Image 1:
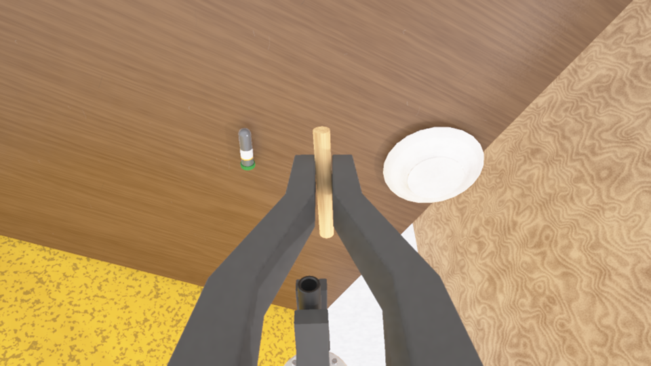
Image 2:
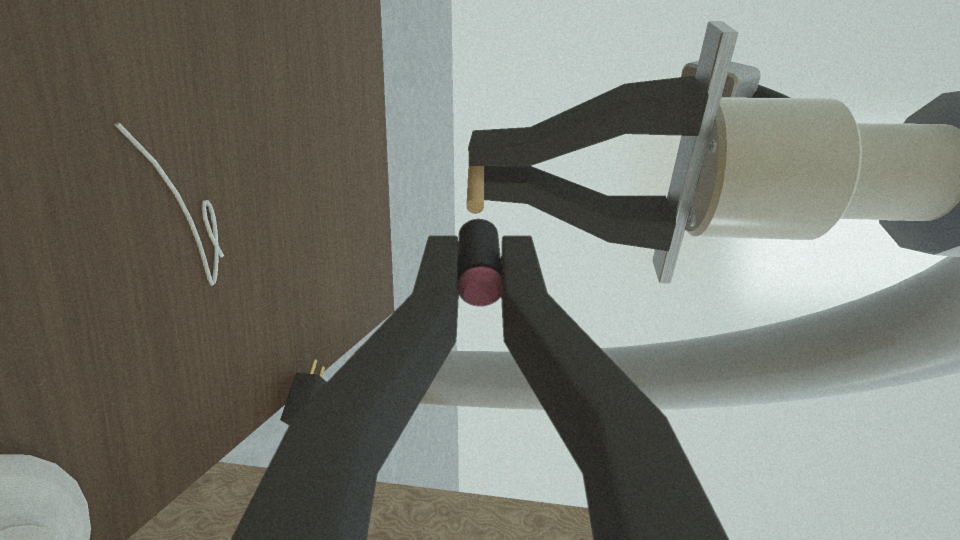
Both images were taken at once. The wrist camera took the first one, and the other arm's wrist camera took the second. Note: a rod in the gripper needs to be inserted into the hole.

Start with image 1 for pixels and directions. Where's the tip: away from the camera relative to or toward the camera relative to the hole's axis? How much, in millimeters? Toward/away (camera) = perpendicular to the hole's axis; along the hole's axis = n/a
away, 0.3 mm

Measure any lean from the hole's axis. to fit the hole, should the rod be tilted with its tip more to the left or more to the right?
left

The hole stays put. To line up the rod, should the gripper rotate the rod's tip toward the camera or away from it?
Rotate the tip 2° toward the camera.

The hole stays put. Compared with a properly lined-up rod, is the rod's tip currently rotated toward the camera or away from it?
The tip is rotated 2° away from the camera.
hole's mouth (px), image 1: (309,283)
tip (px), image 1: (326,233)
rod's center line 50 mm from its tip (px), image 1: (322,146)
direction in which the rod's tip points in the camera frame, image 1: [0.04, 0.84, 0.55]
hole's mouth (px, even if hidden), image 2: (478,235)
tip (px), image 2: (475,206)
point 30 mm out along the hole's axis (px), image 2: (476,191)
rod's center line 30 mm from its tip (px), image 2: (476,170)
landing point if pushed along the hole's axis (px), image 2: (477,259)
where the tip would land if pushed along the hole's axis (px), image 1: (327,282)
